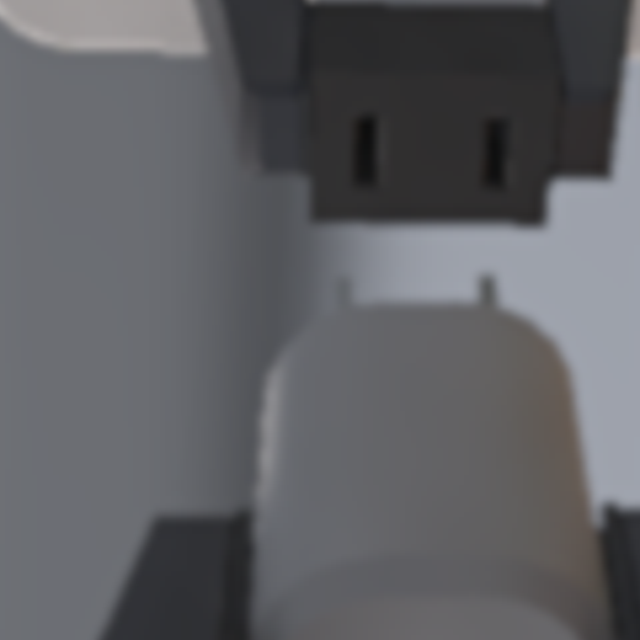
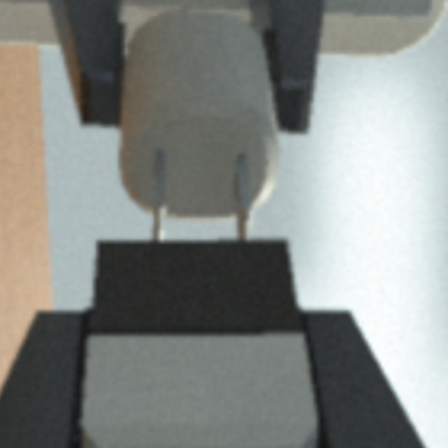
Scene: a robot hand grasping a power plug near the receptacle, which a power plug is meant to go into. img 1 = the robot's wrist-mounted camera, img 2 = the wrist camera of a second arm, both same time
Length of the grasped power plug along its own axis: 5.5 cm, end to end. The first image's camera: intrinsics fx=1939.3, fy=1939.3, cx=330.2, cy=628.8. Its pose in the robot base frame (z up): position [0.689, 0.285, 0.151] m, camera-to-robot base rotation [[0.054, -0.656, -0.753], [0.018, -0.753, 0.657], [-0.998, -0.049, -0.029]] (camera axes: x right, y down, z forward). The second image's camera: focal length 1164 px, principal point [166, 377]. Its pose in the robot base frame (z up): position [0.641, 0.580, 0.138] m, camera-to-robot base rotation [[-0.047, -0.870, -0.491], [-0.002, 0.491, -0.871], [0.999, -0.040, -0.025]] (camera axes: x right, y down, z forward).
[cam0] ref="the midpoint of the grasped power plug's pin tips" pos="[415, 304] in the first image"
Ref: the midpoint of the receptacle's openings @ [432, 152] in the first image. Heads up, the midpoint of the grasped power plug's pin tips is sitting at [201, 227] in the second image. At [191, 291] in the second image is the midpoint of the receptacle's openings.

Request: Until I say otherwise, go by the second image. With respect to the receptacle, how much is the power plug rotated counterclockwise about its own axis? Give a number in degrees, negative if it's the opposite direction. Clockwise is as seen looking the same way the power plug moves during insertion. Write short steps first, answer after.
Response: Across its leading end, its midline runs from [153, 225] to [250, 228]
Matched to the receptacle, that would run from [153, 227] to [250, 227]
So it's rolled about 3° counterclockwise
Answer: 3
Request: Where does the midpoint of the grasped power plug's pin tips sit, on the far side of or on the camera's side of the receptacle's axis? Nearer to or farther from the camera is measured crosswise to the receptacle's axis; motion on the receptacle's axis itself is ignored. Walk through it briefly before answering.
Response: The second image: leading end at [201, 227], receptacle at [191, 291]
The first image: leading end at [415, 304], receptacle at [432, 152]
Let g be the gap along the axis, d the offset away from the second image's camera, and s the offset to the right in the second image
s ≈ 1.8 mm
In the second image it looks 9.3 mm out along the axis: 0.57 g - 0.82 d + 0.01 s = 9.3
In the first image it looks 13.1 mm out along the axis: 0.43 g + 0.89 d - 0.14 s = 13.1
Solving: g = 22.3 mm, d = 4.2 mm
Answer: Far side
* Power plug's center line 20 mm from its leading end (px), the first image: [420, 424]
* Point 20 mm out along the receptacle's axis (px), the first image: [439, 250]
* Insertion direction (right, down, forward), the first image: [0.01, -0.63, 0.78]
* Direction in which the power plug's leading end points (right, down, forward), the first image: [0.01, -0.63, 0.78]
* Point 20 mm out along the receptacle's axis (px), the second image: [188, 210]
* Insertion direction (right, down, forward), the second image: [0.00, 0.63, -0.77]
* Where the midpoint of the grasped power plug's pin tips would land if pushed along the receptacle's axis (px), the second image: [206, 318]
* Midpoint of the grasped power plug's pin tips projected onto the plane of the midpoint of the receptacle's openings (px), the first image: [410, 191]
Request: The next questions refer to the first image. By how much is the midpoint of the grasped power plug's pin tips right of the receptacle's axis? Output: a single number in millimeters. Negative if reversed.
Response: -2.4
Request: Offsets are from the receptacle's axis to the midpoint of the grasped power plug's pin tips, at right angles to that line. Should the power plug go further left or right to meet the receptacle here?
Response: right
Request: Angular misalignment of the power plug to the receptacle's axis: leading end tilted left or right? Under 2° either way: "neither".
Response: neither
